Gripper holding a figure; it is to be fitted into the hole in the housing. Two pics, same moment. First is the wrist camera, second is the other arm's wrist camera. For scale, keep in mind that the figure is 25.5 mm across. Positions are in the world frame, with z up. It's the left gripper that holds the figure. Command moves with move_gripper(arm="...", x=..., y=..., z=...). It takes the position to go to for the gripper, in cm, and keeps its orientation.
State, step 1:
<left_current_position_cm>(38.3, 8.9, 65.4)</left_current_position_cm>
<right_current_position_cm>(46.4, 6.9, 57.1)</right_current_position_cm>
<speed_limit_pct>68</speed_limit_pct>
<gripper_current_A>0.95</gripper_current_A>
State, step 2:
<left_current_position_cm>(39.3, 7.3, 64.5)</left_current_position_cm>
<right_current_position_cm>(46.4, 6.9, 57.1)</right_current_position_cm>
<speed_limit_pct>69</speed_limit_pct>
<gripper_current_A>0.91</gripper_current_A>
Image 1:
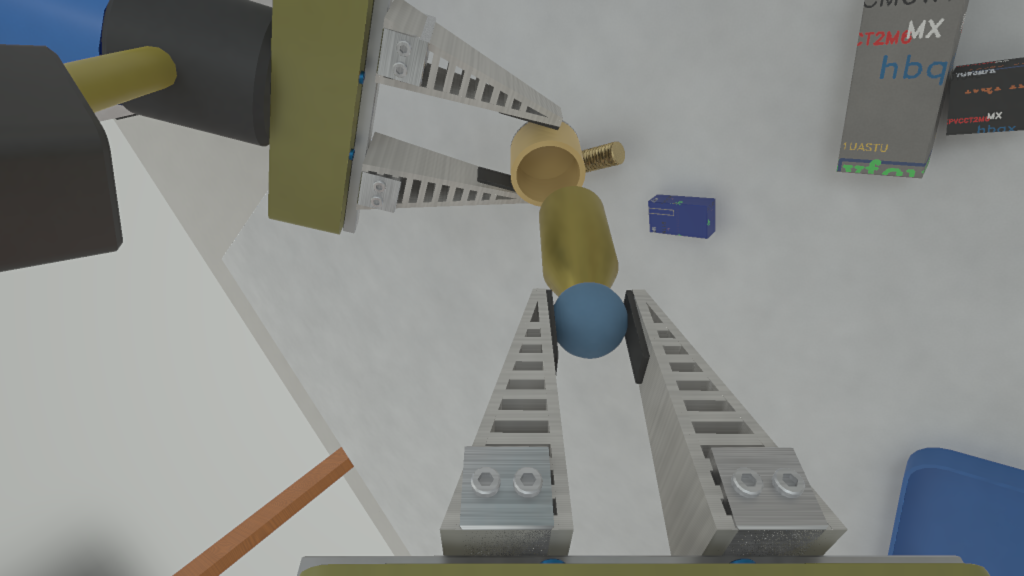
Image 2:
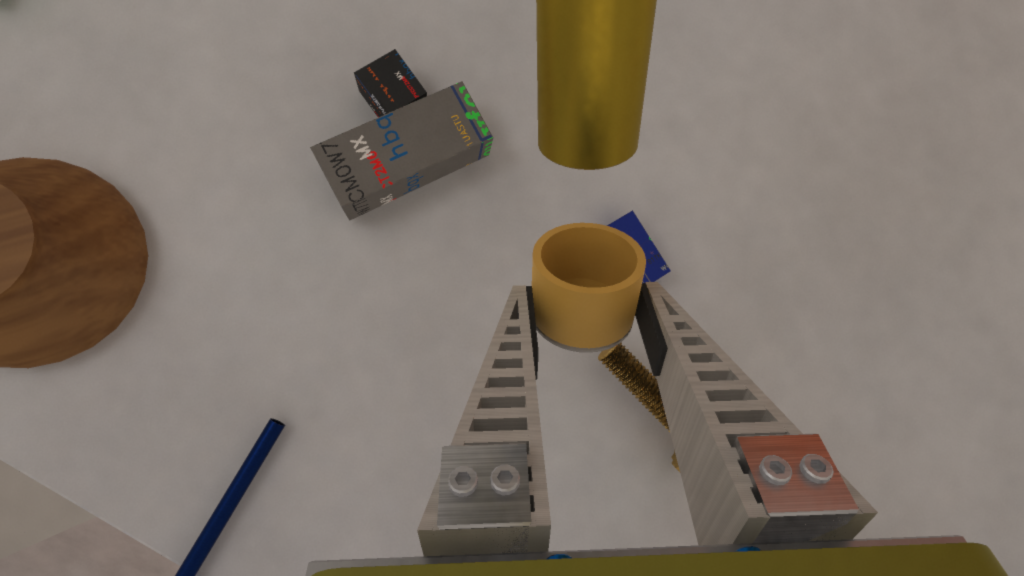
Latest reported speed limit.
69%

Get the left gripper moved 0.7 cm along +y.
move_gripper(arm="left", x=39.3, y=8.0, z=64.5)
